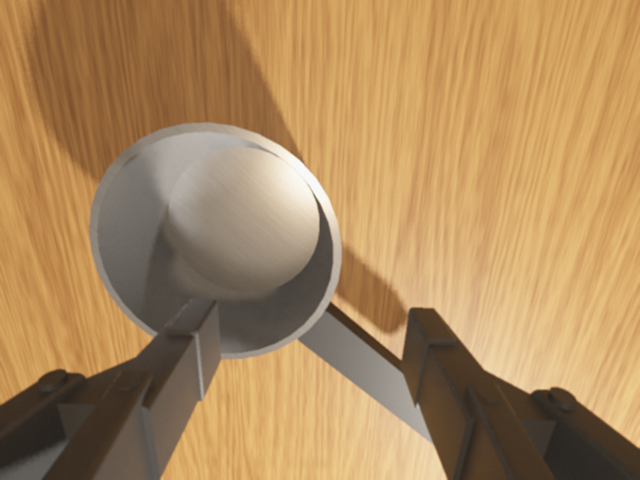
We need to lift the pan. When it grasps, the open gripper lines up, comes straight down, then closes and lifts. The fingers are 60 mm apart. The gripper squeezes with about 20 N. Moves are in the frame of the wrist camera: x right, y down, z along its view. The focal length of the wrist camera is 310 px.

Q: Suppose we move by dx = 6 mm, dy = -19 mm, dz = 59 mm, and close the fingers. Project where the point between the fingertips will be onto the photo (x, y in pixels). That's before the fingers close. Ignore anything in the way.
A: (327, 263)

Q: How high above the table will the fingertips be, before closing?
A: 36 mm

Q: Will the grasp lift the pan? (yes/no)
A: yes

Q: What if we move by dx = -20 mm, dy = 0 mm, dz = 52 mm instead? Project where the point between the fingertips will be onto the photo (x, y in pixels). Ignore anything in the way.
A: (275, 302)

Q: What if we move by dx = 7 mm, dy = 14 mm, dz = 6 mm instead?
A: (333, 369)

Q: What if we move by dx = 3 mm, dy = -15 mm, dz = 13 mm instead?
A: (321, 282)

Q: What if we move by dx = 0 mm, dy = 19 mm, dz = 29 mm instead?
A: (314, 359)

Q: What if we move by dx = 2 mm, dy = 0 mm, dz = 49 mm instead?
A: (318, 303)

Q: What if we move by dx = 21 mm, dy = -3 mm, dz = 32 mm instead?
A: (362, 305)

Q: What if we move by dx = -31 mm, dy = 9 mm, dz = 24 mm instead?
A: (236, 339)
